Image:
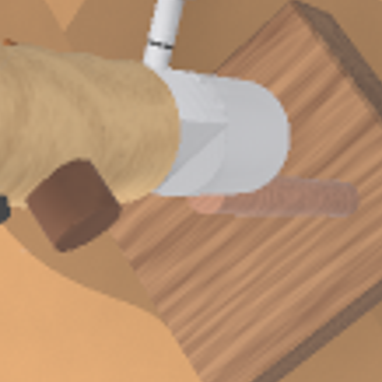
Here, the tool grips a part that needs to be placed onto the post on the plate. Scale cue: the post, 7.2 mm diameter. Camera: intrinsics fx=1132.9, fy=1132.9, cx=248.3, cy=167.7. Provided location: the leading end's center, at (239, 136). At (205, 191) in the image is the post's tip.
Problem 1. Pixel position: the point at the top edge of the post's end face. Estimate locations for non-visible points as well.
(207, 169)
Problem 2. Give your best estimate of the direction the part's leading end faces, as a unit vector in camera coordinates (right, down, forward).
[0.45, 0.00, 0.89]
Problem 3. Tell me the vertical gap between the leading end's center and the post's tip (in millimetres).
2
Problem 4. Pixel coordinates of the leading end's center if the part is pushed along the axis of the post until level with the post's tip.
(245, 137)
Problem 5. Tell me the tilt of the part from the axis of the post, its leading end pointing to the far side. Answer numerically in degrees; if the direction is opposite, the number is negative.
2
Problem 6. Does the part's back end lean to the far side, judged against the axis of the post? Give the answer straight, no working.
No
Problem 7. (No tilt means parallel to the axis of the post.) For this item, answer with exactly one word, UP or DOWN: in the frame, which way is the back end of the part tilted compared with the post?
DOWN
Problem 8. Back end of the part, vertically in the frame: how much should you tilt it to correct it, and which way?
3°, up
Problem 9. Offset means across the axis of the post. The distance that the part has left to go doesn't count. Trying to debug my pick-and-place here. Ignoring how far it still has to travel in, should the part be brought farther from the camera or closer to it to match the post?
Farther
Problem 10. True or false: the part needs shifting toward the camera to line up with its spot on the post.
False
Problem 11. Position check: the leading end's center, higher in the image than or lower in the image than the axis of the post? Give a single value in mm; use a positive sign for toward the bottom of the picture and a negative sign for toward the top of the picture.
-9
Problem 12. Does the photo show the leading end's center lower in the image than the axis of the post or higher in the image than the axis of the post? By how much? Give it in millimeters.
9 mm higher
